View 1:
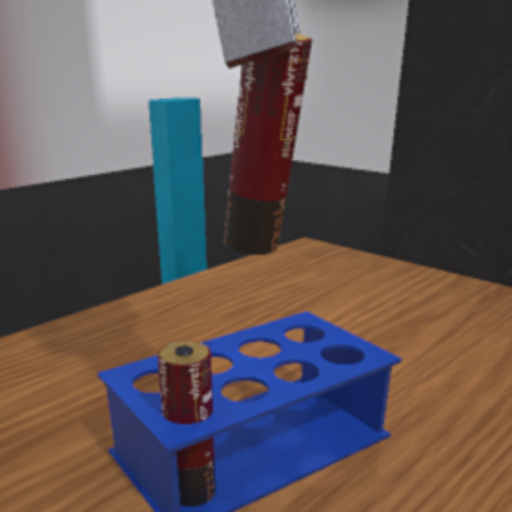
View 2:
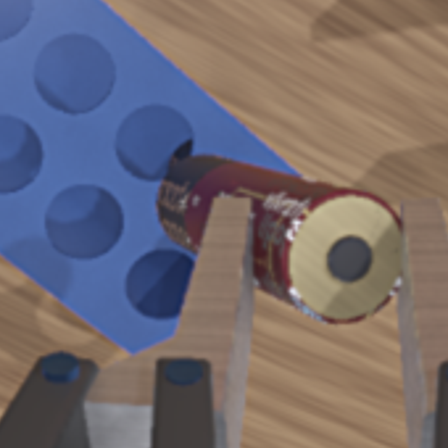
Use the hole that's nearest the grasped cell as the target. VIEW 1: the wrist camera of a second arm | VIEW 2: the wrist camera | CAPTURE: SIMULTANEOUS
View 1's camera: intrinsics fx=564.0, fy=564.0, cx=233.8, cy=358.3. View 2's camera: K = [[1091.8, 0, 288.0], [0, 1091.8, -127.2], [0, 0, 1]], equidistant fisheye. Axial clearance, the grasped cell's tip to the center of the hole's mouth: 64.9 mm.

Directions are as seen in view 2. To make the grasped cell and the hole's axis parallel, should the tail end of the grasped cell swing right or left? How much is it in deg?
6° left
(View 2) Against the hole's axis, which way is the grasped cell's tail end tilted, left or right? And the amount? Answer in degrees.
6° right
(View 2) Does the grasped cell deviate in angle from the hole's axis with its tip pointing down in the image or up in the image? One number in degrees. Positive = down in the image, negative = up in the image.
8
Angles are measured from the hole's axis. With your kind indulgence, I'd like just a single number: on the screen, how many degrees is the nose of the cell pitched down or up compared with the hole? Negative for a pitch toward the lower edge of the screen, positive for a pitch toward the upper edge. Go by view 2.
-8°
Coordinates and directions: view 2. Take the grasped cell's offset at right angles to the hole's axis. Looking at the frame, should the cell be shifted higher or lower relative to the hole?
Lower
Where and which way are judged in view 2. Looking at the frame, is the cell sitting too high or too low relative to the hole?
Too high
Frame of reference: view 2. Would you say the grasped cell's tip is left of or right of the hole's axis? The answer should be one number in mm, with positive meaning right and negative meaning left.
-0.2
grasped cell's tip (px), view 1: (250, 243)
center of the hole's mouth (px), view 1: (245, 389)
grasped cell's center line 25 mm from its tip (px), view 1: (259, 178)
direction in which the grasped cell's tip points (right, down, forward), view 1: [-0.11, 0.80, 0.59]
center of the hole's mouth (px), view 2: (154, 143)
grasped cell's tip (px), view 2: (203, 202)
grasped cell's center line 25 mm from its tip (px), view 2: (244, 219)
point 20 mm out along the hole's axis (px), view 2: (167, 161)
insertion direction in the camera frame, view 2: [-0.28, 0.01, 0.96]
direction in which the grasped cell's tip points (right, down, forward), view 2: [-0.38, 0.16, 0.91]
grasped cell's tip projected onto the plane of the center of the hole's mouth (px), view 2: (154, 135)
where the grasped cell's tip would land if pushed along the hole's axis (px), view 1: (250, 389)
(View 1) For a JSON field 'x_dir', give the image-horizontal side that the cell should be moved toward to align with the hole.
left
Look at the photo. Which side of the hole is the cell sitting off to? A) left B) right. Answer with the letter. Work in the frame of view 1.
B
